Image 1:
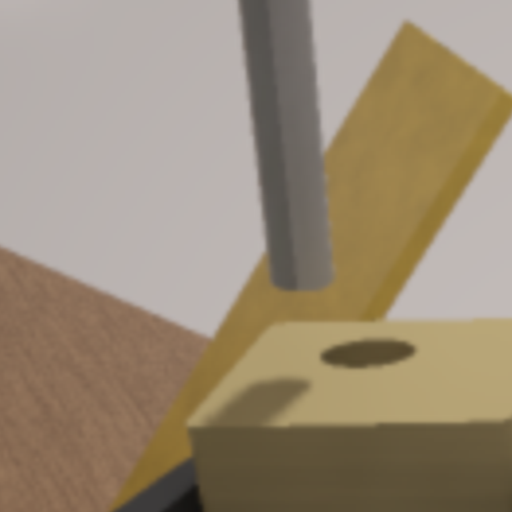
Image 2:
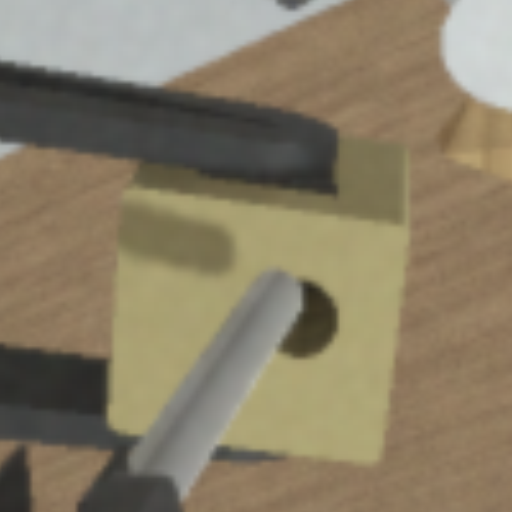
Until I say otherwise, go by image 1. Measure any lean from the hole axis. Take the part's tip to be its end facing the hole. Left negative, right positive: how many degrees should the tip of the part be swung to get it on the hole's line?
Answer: 3°
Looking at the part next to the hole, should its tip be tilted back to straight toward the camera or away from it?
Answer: Its tip should be tilted back toward the camera.
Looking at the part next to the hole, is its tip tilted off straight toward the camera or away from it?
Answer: Its tip is tilted off away from the camera.
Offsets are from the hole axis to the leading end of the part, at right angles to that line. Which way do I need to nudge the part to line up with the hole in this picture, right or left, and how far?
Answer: Right, 5.7 mm
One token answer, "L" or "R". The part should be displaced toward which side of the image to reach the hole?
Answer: R
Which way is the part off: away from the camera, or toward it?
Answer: toward
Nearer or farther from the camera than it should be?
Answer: nearer
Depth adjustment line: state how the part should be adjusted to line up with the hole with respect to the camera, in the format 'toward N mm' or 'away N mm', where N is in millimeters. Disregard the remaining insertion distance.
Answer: away 1.3 mm
